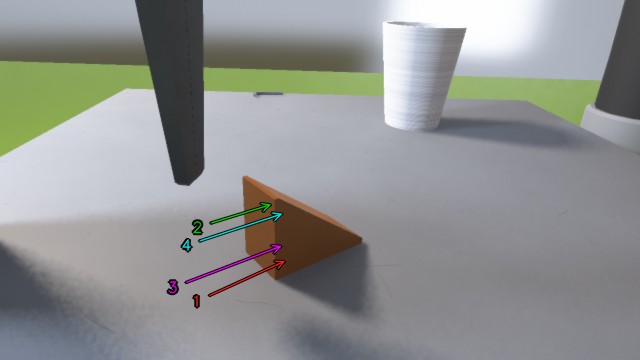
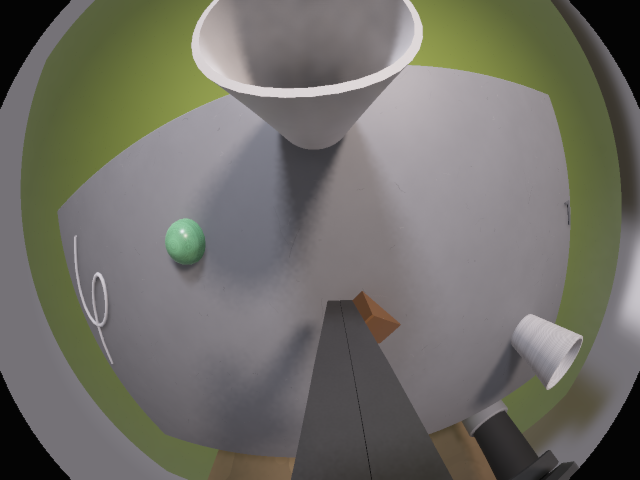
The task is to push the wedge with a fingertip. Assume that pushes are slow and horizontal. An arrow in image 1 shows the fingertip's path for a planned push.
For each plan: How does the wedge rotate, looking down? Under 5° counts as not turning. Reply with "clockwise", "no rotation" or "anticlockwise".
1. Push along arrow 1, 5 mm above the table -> anticlockwise
